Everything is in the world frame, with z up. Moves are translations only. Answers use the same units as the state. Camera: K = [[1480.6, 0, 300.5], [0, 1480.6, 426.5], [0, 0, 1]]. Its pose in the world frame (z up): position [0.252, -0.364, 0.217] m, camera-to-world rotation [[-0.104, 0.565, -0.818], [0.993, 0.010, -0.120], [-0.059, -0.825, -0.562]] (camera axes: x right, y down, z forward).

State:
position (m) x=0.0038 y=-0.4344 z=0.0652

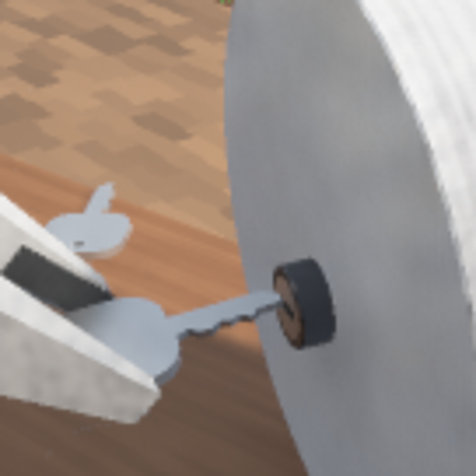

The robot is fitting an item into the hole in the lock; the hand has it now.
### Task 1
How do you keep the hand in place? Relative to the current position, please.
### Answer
x=0.0000 y=0.0000 z=0.0000
